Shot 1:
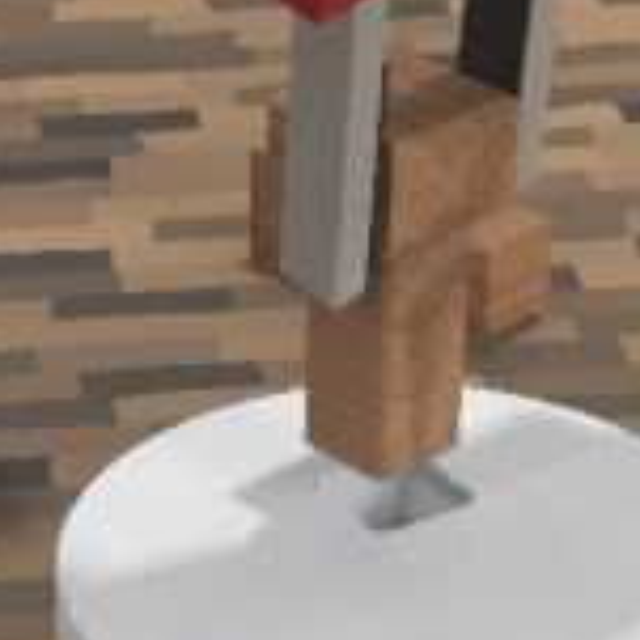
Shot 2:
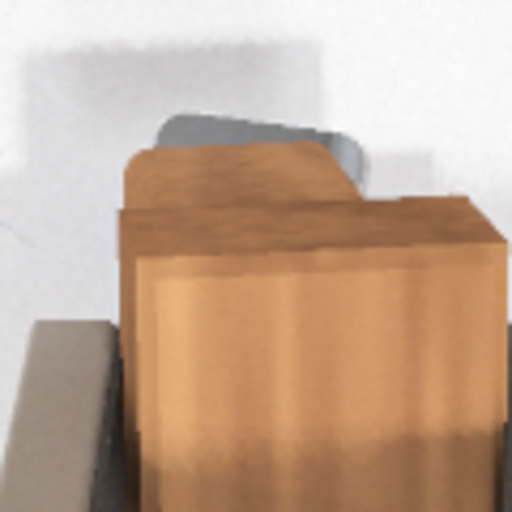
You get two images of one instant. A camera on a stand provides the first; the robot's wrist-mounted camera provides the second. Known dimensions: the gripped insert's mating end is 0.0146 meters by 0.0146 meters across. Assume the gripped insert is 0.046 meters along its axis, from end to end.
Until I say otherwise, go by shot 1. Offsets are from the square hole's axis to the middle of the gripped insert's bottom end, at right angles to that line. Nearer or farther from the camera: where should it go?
farther
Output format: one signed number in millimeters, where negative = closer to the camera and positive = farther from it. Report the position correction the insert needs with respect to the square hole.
1.4
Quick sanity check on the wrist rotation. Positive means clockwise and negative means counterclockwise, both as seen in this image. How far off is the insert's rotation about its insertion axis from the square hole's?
-9.9°
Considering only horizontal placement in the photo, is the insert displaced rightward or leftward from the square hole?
It's displaced leftward.
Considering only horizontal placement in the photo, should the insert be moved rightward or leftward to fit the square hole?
It should be moved rightward.
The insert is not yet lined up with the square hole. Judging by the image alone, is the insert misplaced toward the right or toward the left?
Toward the left
